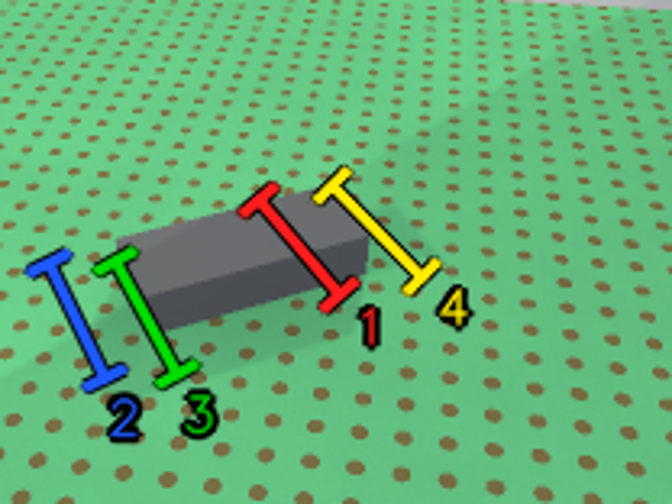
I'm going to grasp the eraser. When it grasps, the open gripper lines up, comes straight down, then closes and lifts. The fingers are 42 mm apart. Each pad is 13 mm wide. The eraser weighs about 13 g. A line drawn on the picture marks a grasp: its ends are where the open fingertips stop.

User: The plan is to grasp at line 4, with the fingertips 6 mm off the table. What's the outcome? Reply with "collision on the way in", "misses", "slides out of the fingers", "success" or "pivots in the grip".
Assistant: slides out of the fingers
